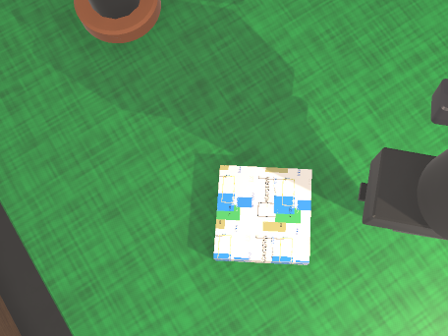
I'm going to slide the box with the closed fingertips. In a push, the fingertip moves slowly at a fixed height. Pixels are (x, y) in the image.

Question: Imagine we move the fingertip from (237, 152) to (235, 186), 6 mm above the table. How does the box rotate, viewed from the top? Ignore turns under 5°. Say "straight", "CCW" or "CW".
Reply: CCW
